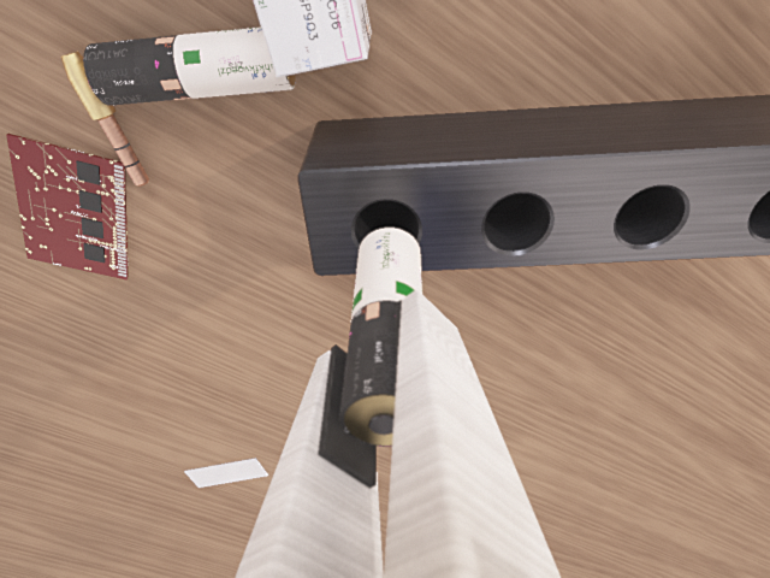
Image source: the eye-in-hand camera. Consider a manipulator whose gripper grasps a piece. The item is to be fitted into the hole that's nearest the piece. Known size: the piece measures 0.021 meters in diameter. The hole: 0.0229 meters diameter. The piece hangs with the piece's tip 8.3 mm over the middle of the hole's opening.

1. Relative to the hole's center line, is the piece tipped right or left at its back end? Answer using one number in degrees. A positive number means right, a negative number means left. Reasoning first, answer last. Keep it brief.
Tip at [389, 253]
50 mm back along its center line: [386, 359]
If it were straight, that would be at [389, 355]
The difference has a component of 3.8 px left
At about 3.77 px/mm, that's 3.8 / 3.77 = 1.0 mm
Its back end leans asin(1.0 / 50) = 1° that way, so its tip points right
Final answer: -1
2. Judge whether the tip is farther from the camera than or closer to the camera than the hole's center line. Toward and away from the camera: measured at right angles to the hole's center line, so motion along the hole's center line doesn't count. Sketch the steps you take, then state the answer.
Tip at [389, 253], hole at [386, 231]
Gap along the axis ≈ 8.3 mm
Pushed straight in, it lands at [389, 241]
Its miss has a component of 9.6 px farther from the camera
Scale that way ≈ 2.45 px/mm
Offset = 9.6 / 2.45 = 3.9 mm
Final answer: farther
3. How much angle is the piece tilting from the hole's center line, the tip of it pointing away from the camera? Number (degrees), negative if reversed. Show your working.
If it were straight, the piece would be seen about 32° from end-on
It's seen about 34° from end-on
Its back end leans 34 - 32 = 2° farther from the camera, so its tip points closer to the camera
Final answer: -2
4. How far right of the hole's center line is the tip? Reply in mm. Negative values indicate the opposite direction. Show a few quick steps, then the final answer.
Tip at [389, 253], hole at [386, 231]
Gap along the axis ≈ 8.3 mm
Pushed straight in, it lands at [389, 241]
Its miss has a component of 2.8 px right
Scale that way ≈ 2.82 px/mm
Offset = 2.8 / 2.82 = 1.0 mm
Final answer: +1.0
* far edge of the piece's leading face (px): [389, 278]
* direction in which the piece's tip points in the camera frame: [0.03, -0.63, 0.78]
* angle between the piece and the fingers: 3°
